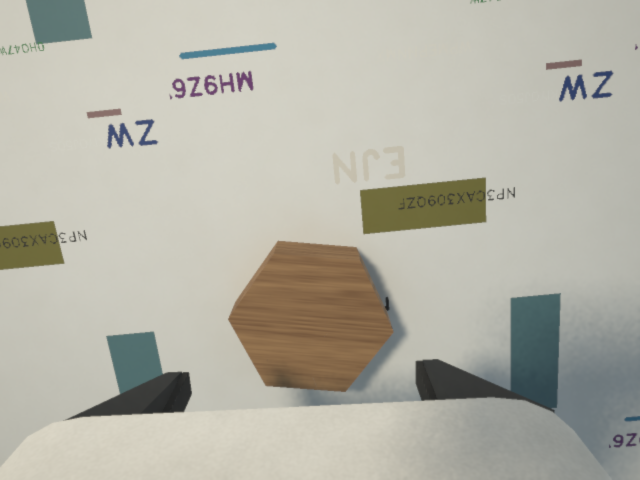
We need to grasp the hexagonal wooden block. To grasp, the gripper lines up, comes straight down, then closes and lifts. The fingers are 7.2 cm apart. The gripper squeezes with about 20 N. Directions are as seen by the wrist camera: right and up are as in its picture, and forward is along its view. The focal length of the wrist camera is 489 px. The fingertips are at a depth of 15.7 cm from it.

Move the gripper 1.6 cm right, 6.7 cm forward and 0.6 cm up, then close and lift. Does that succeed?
No.
